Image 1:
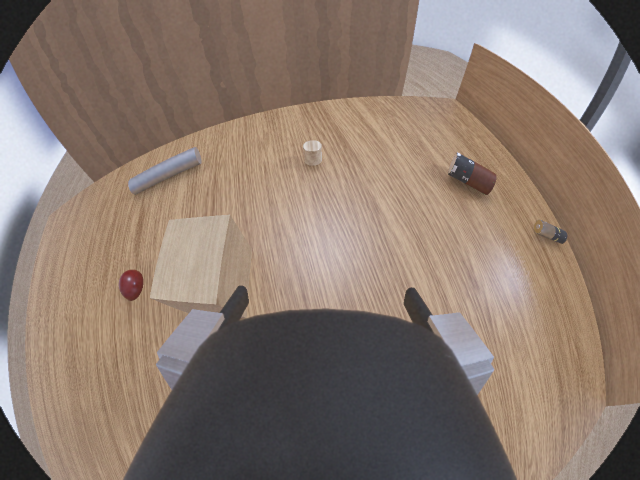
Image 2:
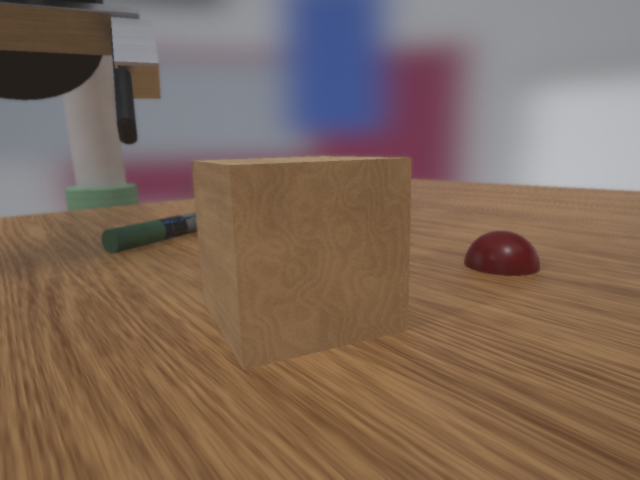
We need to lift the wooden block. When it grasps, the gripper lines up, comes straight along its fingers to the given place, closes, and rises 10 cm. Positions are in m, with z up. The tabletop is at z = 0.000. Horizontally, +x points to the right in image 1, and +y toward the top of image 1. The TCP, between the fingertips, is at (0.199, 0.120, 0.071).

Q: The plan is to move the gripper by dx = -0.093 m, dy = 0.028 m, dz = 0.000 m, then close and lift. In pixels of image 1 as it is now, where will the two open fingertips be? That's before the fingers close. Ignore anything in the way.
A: (145, 249) and (245, 253)

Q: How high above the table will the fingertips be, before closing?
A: 0.072 m

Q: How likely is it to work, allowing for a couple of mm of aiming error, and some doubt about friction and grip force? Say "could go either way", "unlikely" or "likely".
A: unlikely

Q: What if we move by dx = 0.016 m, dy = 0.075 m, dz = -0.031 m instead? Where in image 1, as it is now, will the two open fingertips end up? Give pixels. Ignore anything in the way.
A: (291, 213) and (396, 215)

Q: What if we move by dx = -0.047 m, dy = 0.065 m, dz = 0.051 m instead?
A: (171, 156) and (319, 140)
